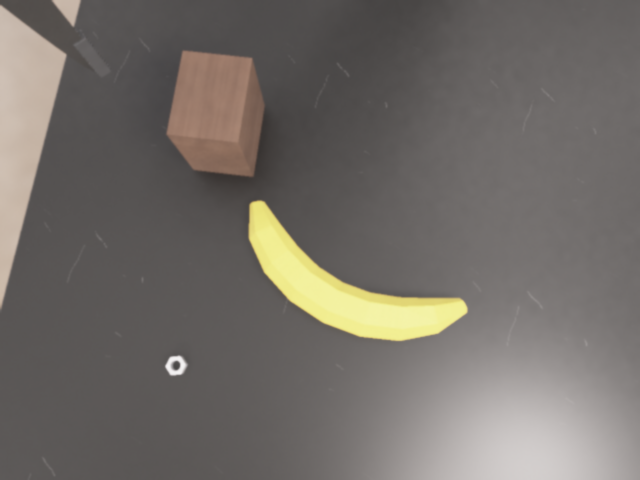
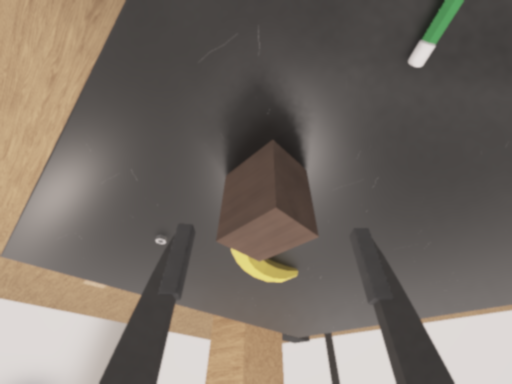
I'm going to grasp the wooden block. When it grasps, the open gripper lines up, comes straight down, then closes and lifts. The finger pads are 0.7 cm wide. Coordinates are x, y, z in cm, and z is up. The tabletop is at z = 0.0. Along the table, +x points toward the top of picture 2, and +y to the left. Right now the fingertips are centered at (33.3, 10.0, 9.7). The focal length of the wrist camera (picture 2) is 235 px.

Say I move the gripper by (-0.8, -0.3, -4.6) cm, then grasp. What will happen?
It slips out as the fingers close.

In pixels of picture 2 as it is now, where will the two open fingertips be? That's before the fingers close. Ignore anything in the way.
(212, 180) and (335, 183)

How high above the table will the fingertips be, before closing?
5.1 cm

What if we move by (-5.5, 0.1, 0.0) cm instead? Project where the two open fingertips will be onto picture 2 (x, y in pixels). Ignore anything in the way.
(208, 268) and (327, 271)

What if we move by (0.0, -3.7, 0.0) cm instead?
(259, 229) and (416, 232)

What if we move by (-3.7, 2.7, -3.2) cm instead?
(177, 219) and (292, 221)

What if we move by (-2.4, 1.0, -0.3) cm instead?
(186, 244) and (323, 247)
